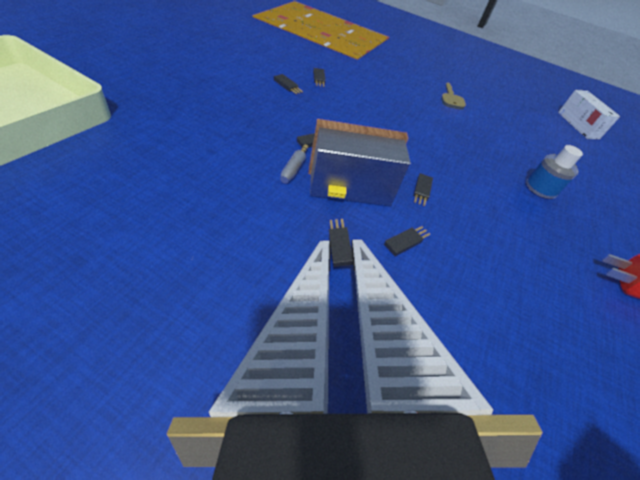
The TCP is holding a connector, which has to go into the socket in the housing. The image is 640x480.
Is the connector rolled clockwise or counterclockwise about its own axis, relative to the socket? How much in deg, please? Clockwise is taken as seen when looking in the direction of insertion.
13° counterclockwise
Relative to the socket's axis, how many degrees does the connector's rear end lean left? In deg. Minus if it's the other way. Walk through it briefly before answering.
Leading end at (336,220)
30 mm back along its center line: (342,257)
If it were straight, that would be at (337,258)
The difference has a component of 5.5 px right
At about 1.74 px/mm, that's 5.5 / 1.74 = 3.2 mm
Its rear end leans asin(3.2 / 30) = 6° that way, so its leading end points left
=> -6
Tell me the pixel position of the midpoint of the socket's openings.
(336,194)
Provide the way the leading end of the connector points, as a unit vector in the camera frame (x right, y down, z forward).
[-0.09, -0.75, 0.65]
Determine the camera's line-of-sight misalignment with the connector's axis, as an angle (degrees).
46
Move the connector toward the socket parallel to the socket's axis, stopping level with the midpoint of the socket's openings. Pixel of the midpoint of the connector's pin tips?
(335,193)
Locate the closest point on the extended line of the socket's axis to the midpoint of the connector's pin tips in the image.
(337,221)
